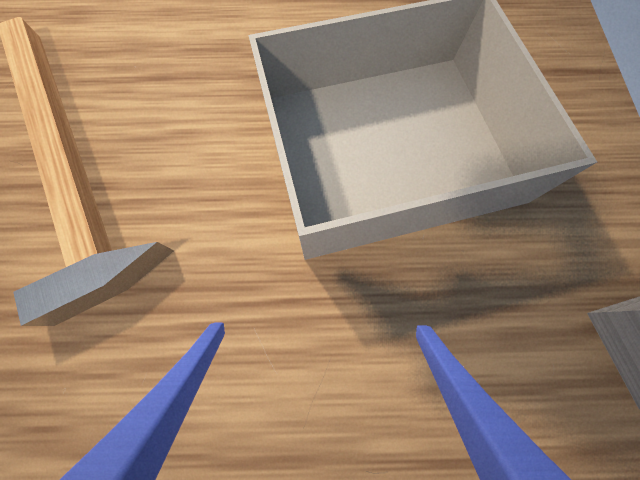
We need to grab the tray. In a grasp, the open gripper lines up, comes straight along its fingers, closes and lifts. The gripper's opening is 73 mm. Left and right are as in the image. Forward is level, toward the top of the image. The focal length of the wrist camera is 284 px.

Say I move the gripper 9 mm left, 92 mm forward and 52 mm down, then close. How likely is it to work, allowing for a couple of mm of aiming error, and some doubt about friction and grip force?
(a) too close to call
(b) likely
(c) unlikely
b

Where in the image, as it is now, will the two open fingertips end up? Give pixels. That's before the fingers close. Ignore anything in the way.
(249, 179) and (361, 181)

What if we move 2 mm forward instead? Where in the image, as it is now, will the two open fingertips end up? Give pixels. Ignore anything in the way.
(224, 323) and (415, 325)
